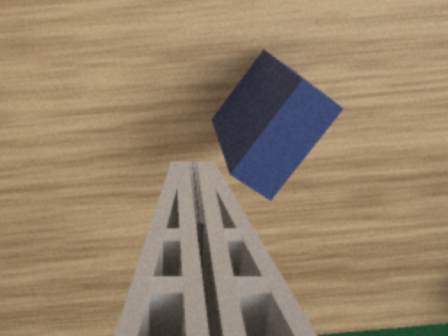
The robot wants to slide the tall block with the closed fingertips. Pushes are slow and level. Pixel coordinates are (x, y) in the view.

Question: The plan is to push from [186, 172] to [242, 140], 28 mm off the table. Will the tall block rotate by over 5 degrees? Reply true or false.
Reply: true
